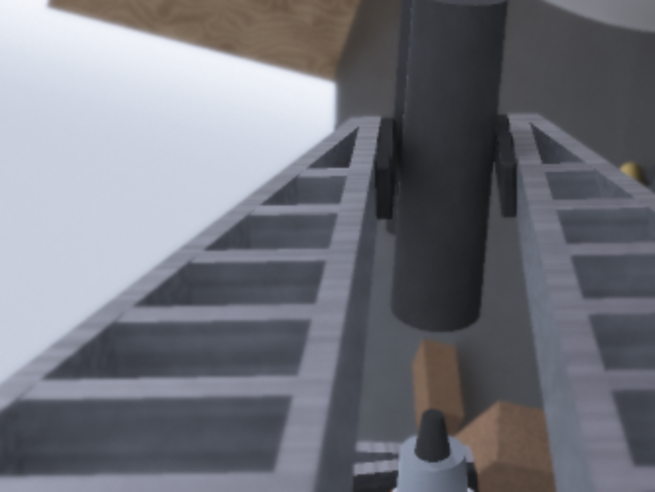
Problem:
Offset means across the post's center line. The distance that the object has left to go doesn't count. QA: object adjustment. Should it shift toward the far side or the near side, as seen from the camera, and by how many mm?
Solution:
Near side, 3.8 mm

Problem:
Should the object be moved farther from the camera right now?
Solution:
No

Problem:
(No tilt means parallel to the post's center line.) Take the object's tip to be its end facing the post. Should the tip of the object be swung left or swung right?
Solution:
It should be swung right.

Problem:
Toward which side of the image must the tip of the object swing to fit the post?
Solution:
Right

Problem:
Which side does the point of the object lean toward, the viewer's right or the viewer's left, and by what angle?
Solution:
The viewer's left, 4°
